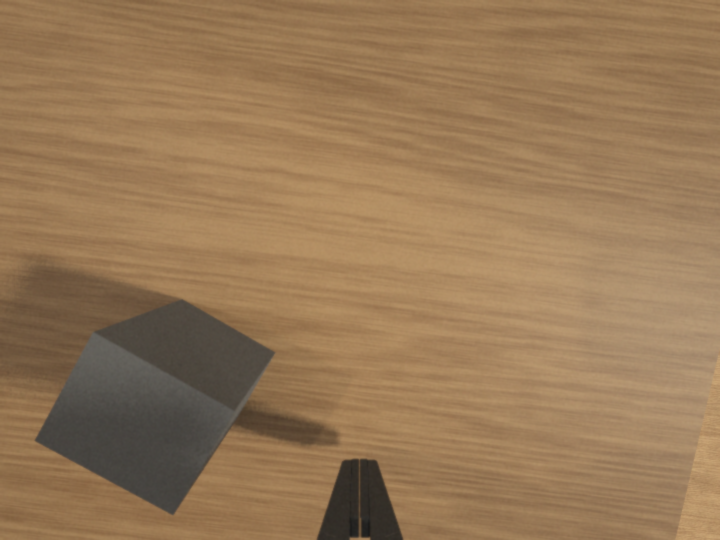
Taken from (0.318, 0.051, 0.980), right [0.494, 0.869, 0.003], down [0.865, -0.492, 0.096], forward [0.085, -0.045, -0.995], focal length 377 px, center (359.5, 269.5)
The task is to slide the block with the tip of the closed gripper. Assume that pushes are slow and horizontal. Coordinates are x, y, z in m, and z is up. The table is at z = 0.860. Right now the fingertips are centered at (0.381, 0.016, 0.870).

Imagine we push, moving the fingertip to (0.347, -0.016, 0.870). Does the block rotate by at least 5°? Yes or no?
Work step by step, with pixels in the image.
The push goes from (359, 466) to (212, 424).
In the image, it goes mostly left.
The center of mass is at (178, 388). Projected to the push's height, it's at (194, 374).
The push's line passes below the center of mass.
Pushing left, below the center of mass, turns it clockwise.
Answer: Yes

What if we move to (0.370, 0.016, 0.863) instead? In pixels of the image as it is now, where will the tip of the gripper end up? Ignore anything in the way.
(343, 426)

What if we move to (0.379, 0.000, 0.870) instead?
(310, 486)

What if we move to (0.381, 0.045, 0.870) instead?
(441, 422)
